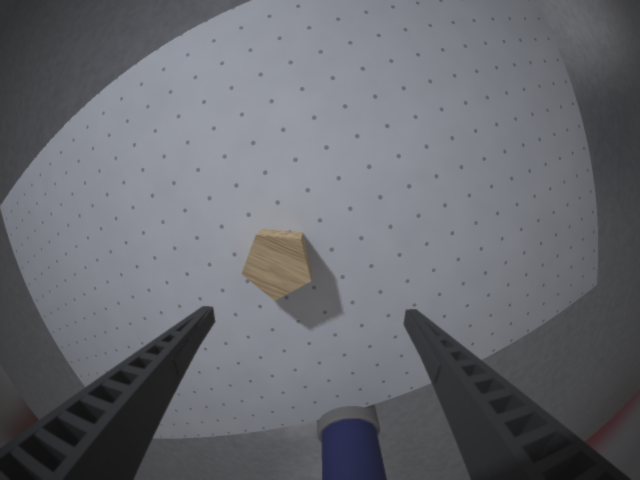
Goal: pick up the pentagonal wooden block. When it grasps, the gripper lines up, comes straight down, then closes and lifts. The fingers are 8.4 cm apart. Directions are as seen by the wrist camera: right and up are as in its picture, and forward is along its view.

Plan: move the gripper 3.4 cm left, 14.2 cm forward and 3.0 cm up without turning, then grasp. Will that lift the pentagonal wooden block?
Yes
